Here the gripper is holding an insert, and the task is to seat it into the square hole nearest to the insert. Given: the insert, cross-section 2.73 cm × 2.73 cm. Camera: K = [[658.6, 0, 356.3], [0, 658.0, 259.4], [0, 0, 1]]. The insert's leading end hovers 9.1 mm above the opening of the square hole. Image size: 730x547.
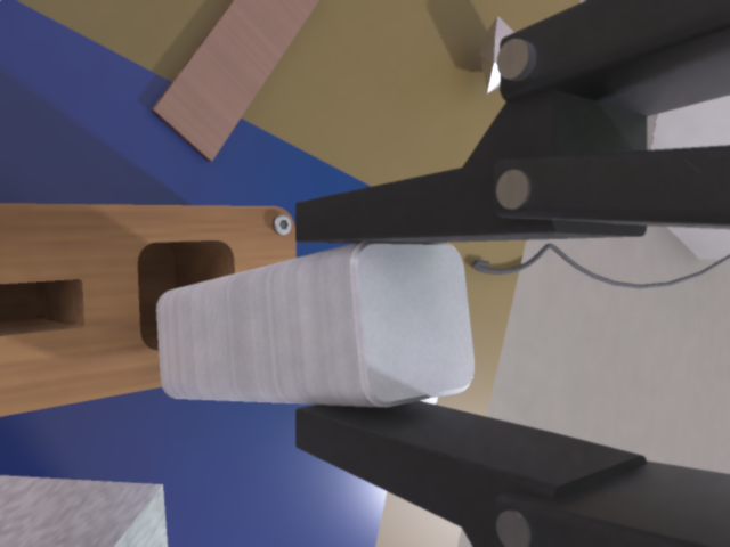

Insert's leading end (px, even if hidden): x=207, y=341
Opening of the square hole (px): x=189, y=293
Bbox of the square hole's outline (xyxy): [136, 239, 237, 353]
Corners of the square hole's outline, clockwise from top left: x=136, y=242, x=233, y=239, x=237, y=339, x=141, y=353
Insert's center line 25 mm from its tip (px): x=257, y=335
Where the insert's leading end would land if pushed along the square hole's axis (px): x=190, y=338
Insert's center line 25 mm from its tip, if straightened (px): x=261, y=350

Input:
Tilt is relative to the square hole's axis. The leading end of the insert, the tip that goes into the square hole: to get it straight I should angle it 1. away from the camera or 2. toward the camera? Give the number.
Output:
2

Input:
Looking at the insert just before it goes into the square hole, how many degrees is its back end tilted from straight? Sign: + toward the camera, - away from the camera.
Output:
+3°

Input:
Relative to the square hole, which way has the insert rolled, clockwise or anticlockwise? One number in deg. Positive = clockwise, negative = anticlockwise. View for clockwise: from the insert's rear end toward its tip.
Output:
3

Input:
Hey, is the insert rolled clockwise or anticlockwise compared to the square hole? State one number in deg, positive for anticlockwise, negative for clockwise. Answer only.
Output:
-3

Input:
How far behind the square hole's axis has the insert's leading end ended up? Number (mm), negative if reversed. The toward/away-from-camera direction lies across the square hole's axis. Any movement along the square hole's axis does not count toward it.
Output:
2

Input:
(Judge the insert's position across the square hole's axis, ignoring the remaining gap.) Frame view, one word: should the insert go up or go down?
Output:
up

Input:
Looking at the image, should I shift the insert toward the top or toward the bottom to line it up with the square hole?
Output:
Shift it toward the top of the image.
